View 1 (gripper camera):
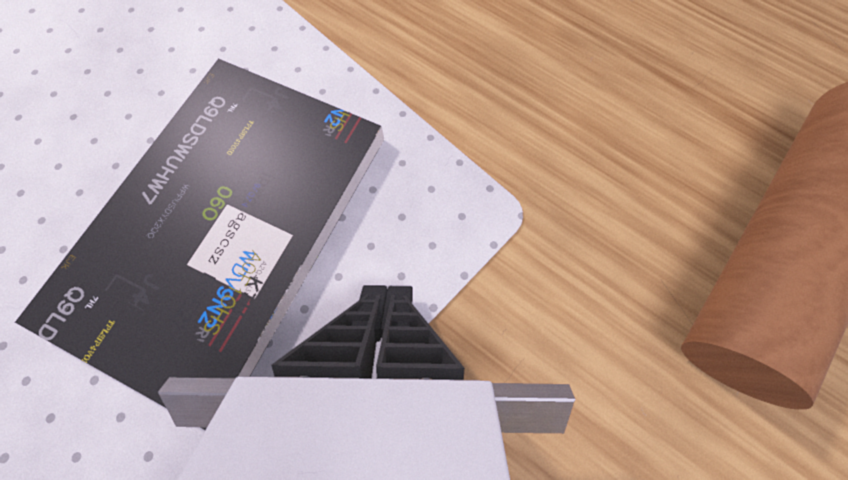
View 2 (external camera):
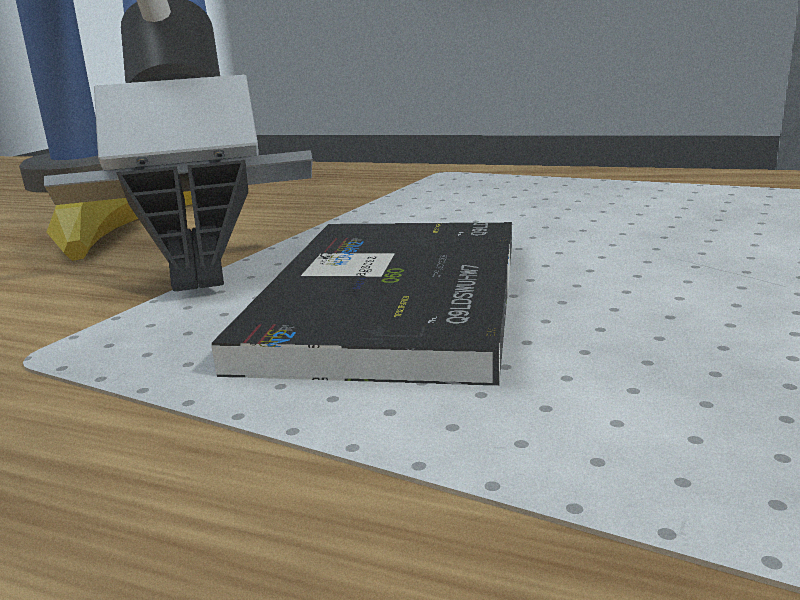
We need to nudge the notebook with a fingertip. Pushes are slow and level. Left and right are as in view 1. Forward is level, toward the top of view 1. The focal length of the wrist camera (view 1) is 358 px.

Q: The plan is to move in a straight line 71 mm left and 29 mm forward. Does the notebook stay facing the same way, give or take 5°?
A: Yes.

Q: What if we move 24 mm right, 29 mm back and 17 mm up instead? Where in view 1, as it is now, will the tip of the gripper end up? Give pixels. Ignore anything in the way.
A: [445, 362]
